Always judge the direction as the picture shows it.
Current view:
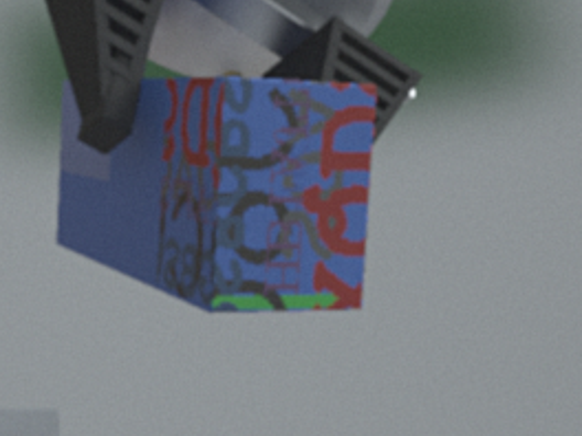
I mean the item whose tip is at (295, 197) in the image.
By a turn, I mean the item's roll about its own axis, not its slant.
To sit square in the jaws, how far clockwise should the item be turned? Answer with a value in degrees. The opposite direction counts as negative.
26

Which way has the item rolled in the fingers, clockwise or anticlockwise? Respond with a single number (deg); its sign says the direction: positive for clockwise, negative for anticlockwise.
-26

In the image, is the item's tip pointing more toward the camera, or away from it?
Toward
